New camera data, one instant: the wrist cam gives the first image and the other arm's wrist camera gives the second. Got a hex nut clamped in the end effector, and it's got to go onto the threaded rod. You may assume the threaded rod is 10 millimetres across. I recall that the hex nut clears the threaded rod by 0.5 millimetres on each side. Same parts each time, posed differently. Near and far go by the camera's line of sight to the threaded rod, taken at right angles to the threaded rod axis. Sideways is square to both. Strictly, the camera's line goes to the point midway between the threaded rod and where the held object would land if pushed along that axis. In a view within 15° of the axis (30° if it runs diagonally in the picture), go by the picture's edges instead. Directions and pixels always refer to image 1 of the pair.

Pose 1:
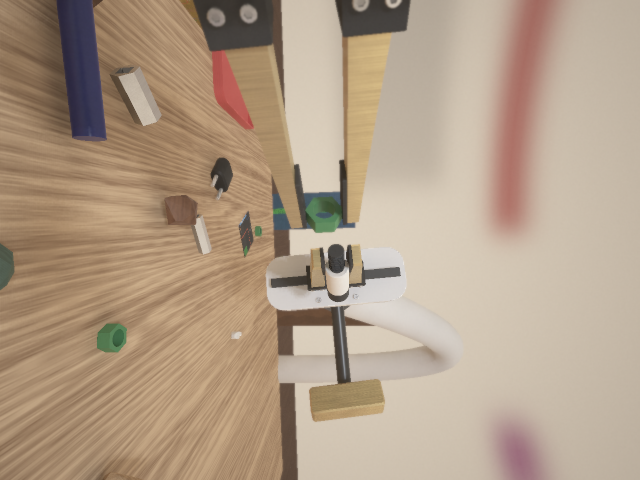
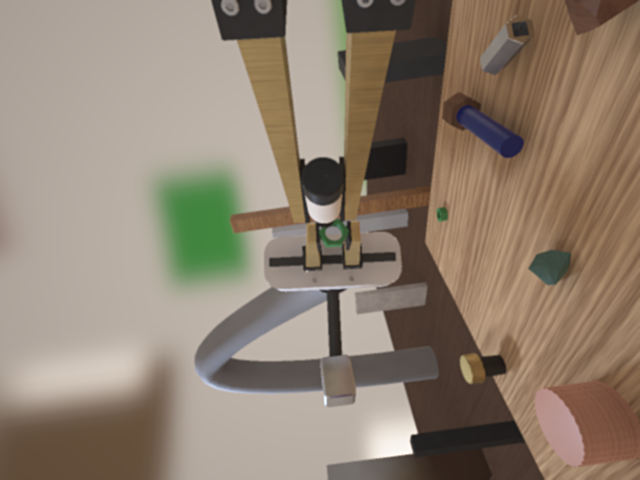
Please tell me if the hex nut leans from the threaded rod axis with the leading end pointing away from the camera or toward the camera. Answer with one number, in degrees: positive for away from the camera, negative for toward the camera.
0
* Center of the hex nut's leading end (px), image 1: (323, 220)

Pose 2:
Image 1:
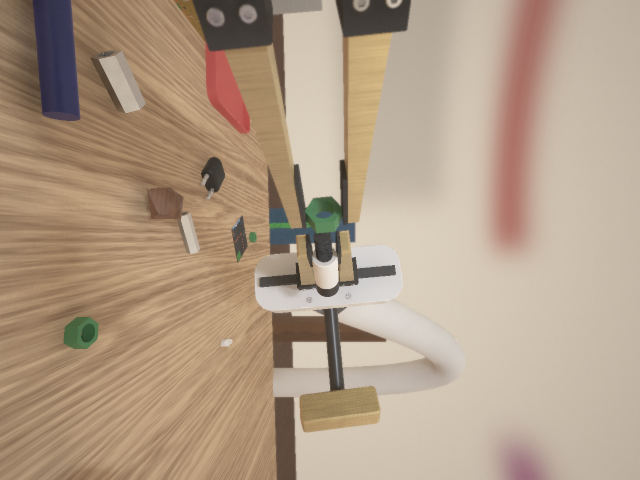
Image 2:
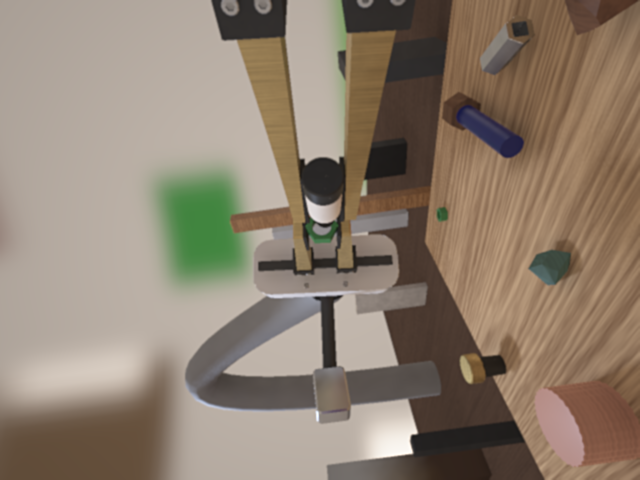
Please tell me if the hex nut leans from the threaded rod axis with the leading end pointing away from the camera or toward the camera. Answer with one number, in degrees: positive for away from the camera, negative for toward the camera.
3
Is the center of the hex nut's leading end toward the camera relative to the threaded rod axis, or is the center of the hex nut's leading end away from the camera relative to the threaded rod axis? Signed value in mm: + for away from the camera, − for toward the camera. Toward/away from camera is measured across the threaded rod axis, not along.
0.0
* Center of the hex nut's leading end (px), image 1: (324, 220)

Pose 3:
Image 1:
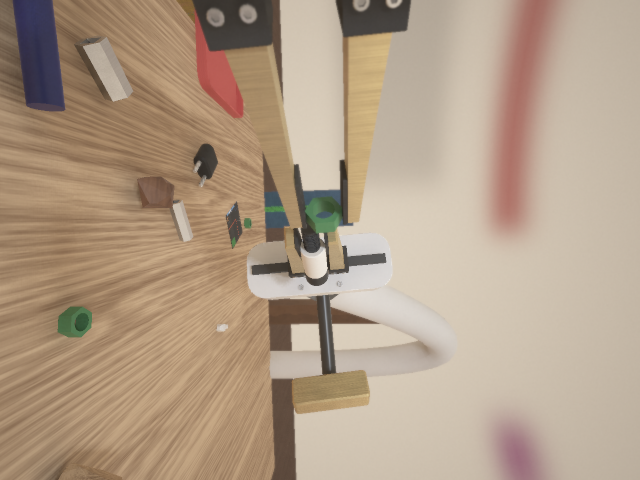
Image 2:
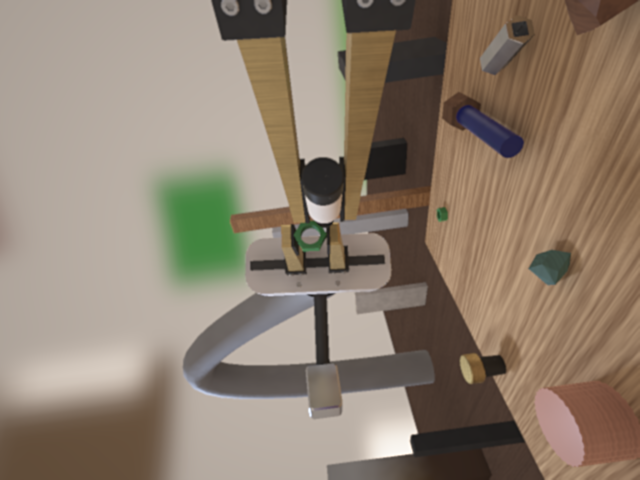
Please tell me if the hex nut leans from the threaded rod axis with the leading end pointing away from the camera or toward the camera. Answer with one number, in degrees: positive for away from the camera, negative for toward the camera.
0
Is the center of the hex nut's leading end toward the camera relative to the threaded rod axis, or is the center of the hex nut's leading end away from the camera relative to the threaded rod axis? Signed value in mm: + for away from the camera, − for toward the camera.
-5.3
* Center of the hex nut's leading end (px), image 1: (324, 220)

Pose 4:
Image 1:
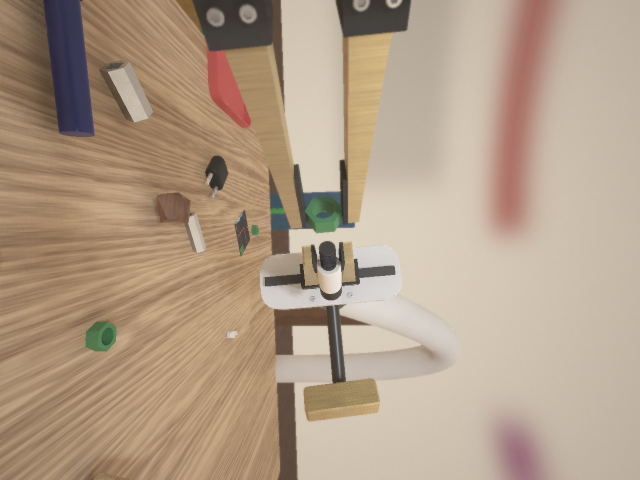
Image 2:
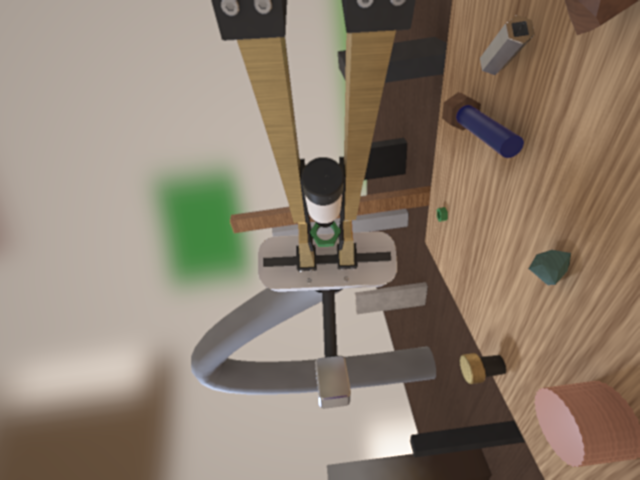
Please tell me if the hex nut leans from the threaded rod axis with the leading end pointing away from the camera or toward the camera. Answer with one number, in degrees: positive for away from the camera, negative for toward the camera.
0
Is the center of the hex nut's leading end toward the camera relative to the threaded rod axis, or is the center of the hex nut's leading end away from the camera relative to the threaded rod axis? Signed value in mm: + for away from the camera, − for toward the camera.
0.0
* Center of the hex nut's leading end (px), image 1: (324, 220)

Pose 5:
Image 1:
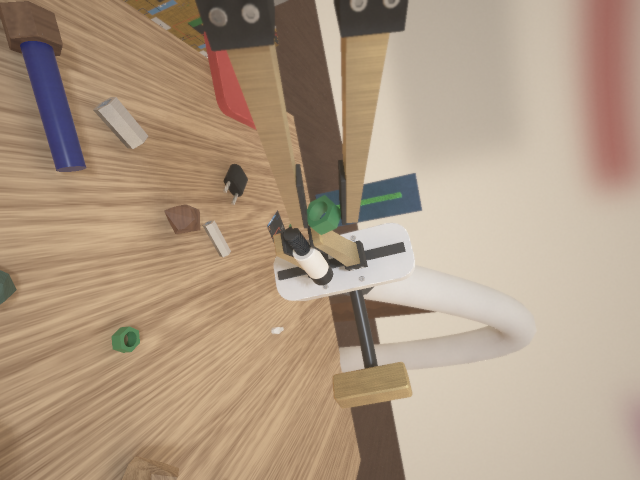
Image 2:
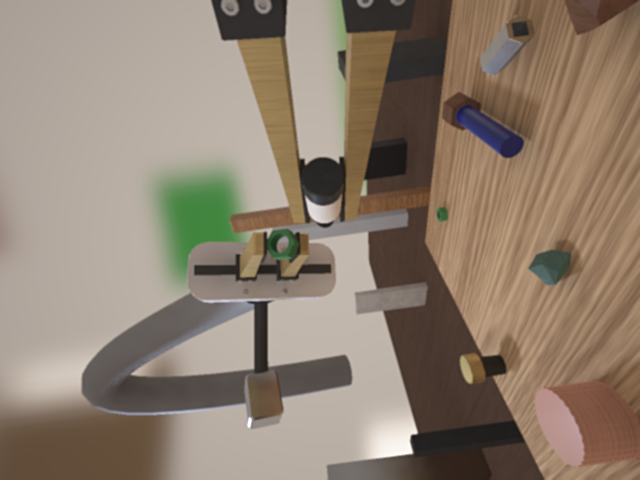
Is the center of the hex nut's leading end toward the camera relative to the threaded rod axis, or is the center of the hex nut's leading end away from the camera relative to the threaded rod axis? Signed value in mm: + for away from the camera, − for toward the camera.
-18.3
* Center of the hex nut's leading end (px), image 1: (327, 219)
